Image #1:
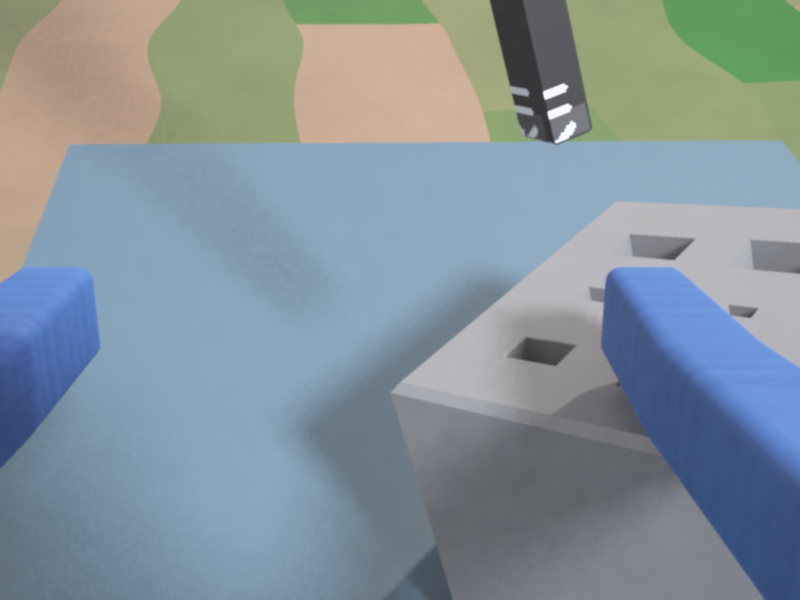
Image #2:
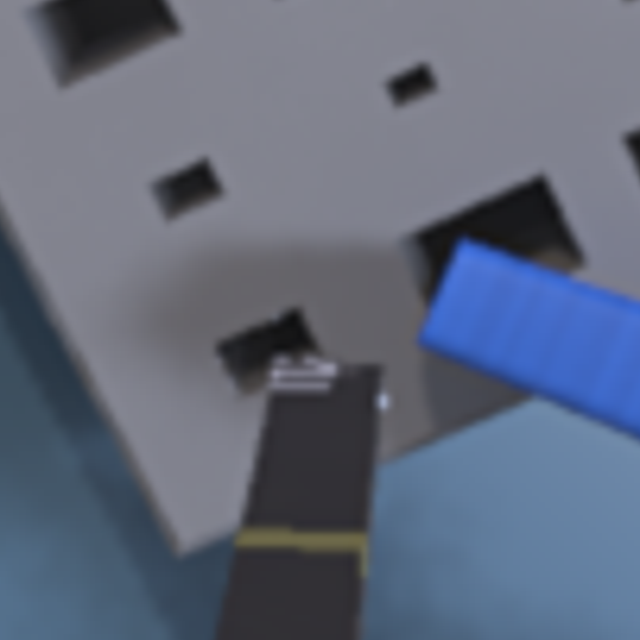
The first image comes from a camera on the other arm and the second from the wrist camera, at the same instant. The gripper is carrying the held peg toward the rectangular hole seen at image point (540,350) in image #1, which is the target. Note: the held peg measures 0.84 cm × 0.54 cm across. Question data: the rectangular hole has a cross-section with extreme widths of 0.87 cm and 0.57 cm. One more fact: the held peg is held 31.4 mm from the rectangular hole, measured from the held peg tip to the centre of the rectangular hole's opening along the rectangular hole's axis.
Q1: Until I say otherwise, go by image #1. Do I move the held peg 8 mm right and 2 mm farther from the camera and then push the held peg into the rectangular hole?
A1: No. That move goes the wrong way. Turn the held peg 27° counterclockwise, as seen from its rear end. Shift the held peg 8 mm left and 2 mm farther from the camera. Then guide it straight in.
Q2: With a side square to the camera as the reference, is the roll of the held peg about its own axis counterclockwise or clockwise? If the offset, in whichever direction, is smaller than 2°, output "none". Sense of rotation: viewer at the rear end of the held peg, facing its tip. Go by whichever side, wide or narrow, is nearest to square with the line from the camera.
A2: counterclockwise
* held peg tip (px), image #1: [556, 134]
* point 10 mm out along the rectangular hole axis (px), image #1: [526, 289]
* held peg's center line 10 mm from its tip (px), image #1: [539, 57]
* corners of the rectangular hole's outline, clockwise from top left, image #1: [504, 356], [525, 336], [576, 344], [555, 365]
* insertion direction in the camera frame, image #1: [0.25, 0.88, 0.41]
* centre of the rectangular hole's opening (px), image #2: [269, 353]
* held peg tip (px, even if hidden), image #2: [329, 392]
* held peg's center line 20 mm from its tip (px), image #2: [316, 476]
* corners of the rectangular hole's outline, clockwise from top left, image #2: [212, 345], [299, 306], [326, 360], [240, 399]
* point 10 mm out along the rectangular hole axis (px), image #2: [265, 384]
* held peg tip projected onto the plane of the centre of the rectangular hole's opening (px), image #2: [333, 291]
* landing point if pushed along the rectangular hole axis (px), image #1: [597, 348]
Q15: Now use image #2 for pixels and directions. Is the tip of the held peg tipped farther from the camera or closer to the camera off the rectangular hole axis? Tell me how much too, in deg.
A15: 1° closer
